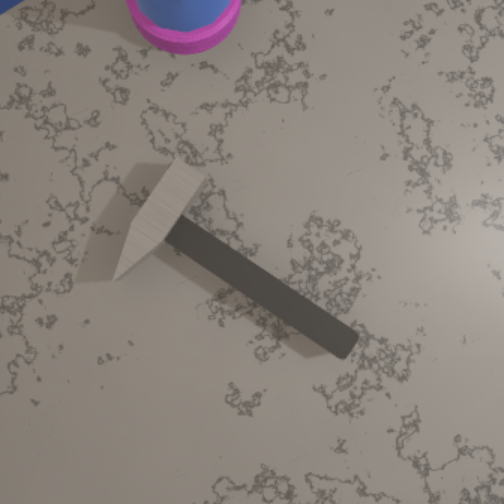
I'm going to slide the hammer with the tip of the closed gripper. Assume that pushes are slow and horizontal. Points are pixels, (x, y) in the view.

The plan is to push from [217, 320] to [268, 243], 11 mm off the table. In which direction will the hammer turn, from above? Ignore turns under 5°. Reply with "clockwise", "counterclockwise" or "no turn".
counterclockwise
